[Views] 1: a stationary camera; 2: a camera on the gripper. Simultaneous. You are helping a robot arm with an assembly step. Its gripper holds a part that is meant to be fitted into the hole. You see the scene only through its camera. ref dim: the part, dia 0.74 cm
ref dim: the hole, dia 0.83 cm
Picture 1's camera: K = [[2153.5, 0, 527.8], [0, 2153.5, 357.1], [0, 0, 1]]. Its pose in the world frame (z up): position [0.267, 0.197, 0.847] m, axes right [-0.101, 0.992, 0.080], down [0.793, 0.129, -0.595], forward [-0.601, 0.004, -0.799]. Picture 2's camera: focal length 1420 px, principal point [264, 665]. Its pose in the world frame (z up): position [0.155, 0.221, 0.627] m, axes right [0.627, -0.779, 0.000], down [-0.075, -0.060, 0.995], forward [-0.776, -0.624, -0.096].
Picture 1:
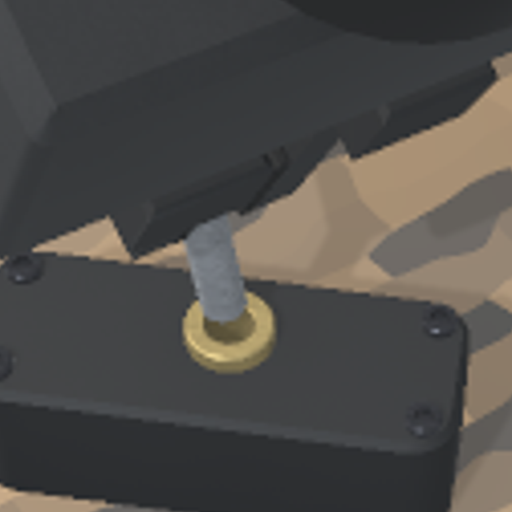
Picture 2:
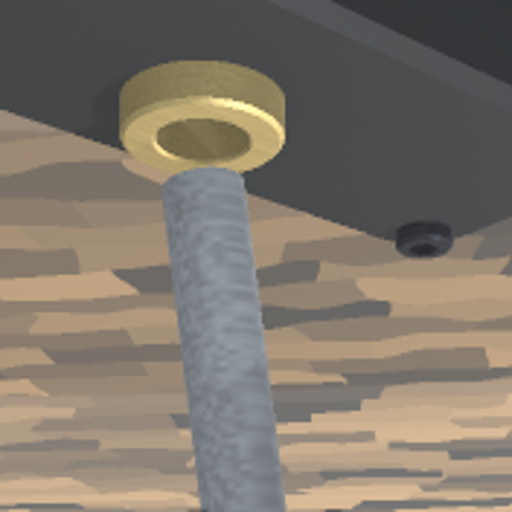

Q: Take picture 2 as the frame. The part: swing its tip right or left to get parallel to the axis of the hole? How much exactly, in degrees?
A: 7 degrees right
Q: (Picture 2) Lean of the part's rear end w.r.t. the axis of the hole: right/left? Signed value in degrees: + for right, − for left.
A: +7
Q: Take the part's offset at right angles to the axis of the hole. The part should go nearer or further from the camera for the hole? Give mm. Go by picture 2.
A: Nearer, 1.7 mm.
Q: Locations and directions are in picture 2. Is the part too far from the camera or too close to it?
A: Too far from the camera, by 1.7 mm.
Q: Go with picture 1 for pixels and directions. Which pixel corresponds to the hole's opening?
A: [229, 322]
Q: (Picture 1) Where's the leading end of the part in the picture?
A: [224, 303]
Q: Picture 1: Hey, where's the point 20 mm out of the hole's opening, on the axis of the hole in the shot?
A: [225, 244]
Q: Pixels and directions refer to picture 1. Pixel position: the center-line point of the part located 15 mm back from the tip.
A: [210, 248]
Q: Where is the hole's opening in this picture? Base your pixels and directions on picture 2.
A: [202, 142]
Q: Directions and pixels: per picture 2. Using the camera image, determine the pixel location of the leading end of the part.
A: [202, 186]
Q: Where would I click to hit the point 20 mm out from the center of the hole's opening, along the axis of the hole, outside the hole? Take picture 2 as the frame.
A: [201, 361]
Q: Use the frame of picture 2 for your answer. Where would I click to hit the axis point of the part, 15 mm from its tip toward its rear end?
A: [223, 347]
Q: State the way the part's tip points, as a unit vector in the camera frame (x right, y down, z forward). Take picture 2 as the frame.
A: [-0.12, -0.99, 0.09]
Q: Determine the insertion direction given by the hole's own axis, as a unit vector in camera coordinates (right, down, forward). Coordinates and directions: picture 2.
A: [0.00, -1.00, 0.10]
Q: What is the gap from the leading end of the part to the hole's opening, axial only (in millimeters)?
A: 3.3
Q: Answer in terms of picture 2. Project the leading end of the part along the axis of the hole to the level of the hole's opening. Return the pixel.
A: [202, 151]
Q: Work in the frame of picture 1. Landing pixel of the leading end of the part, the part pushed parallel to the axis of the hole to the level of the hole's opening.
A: [224, 315]
